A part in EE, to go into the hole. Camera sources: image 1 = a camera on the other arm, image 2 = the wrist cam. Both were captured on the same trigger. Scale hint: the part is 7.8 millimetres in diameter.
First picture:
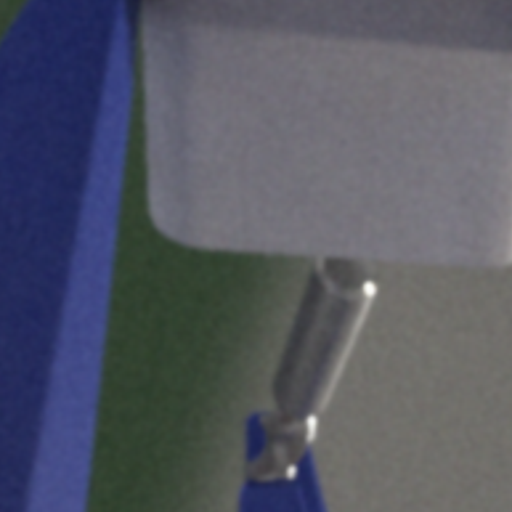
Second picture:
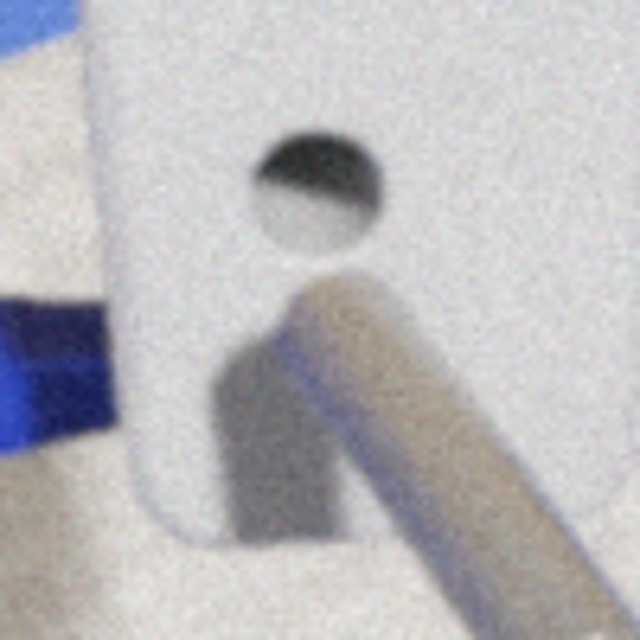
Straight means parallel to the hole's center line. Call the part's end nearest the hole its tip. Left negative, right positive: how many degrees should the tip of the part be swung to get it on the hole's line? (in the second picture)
13.1°

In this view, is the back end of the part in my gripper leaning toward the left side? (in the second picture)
No

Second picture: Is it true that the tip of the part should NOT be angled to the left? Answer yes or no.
yes

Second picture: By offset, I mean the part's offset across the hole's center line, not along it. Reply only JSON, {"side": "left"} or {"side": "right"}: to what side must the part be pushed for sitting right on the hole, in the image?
{"side": "right"}

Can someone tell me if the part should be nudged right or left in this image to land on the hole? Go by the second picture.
It should be nudged right.

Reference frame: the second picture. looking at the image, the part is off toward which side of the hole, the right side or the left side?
the left side

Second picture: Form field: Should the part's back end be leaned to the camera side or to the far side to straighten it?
The back end should be leaned 11.0° to the camera side.

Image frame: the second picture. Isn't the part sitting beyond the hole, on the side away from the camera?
Yes

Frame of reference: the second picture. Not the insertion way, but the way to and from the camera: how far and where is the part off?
2 mm too far from the camera

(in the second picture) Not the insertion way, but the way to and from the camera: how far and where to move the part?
2 mm closer to the camera
